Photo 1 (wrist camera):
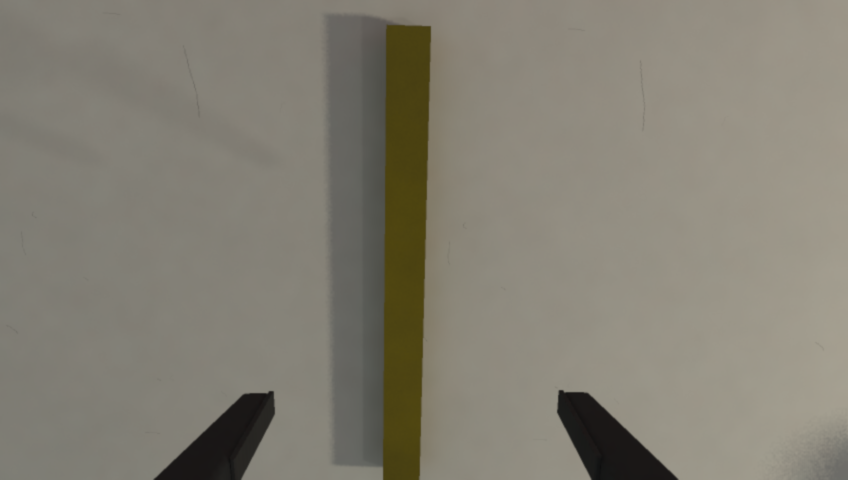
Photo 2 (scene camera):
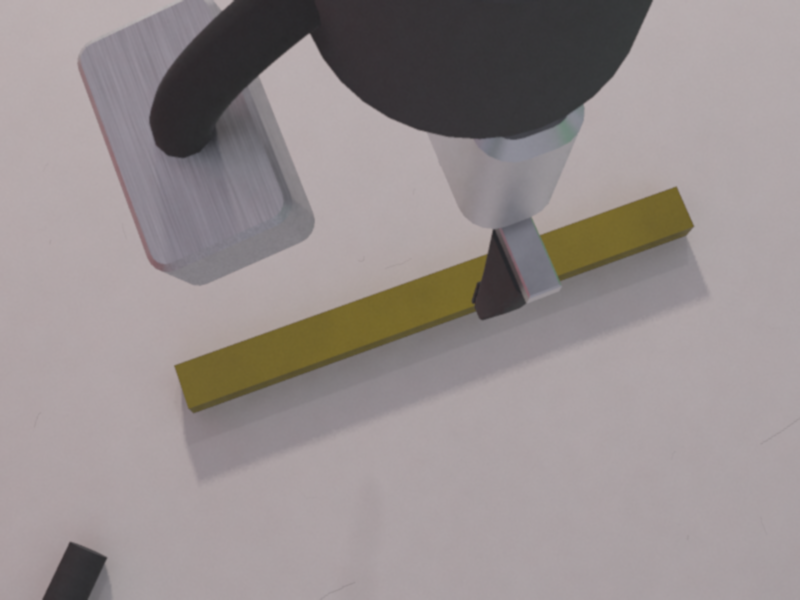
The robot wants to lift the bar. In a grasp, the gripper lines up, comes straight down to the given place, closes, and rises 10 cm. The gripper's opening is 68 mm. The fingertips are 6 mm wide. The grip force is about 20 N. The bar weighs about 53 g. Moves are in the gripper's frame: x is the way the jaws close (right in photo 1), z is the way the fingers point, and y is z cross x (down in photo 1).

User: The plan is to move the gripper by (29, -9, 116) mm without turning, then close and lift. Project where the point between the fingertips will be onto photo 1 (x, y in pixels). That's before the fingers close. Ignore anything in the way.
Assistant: (477, 253)

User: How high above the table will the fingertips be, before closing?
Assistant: 8 mm

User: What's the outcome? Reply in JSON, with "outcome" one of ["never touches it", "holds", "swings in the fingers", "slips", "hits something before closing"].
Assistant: {"outcome": "hits something before closing"}
